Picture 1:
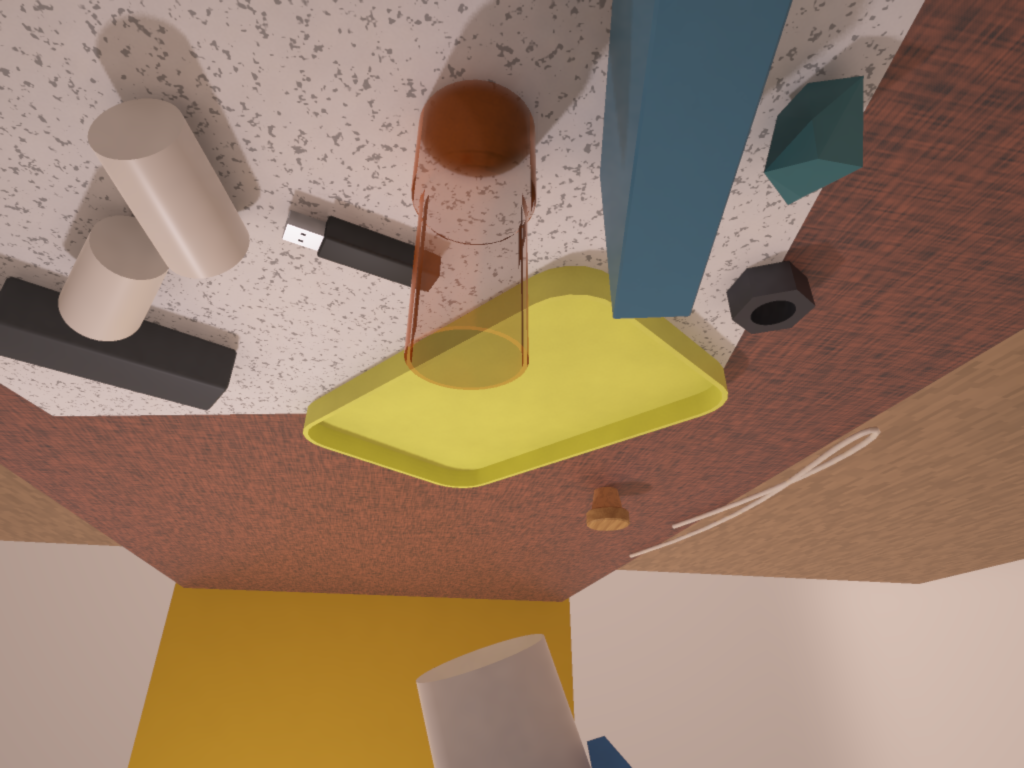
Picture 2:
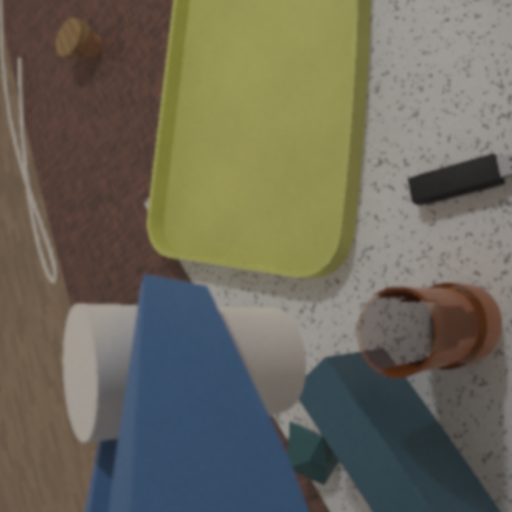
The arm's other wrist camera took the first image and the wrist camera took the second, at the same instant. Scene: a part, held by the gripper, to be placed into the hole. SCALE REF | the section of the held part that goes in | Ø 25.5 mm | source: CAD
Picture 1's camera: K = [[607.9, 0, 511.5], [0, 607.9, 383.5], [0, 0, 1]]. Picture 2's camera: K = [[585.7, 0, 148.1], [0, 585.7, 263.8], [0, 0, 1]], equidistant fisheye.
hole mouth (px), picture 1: x=466, y=360
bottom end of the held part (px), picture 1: x=481, y=657
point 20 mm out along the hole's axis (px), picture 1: x=463, y=442
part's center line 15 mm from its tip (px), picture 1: x=506, y=747
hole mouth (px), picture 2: x=396, y=332
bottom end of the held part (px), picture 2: x=275, y=360
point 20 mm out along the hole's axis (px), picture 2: x=369, y=335
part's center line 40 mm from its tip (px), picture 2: x=102, y=372
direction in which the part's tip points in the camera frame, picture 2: [0.93, 0.01, 0.36]
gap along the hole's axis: 61.8 mm
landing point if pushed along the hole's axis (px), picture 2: x=387, y=345
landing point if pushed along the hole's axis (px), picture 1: x=488, y=358
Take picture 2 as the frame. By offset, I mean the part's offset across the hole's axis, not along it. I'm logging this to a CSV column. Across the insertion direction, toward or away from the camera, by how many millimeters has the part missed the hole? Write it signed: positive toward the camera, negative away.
-3.7
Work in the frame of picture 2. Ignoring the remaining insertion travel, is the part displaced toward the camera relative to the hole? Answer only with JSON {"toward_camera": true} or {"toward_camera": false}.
{"toward_camera": false}
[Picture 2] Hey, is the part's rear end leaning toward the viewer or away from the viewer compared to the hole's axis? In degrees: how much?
away, 22°
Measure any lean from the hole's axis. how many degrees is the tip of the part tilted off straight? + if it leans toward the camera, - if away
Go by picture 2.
+22°
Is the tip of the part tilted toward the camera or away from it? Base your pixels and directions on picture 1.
toward
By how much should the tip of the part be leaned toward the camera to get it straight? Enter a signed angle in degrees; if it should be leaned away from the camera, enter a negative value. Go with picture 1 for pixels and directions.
-11°
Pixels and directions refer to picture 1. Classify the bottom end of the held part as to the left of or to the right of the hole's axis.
right
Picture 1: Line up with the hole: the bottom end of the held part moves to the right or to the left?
left
